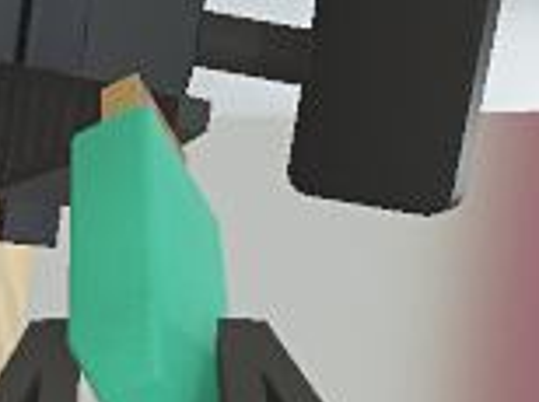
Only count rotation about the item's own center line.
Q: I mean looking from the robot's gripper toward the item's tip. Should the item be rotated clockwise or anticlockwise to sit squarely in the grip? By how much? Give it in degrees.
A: Clockwise, 29°

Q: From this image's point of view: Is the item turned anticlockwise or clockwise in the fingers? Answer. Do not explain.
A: Anticlockwise

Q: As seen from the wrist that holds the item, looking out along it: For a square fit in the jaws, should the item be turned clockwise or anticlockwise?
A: Clockwise

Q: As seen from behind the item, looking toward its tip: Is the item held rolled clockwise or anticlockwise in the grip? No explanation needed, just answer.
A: Anticlockwise
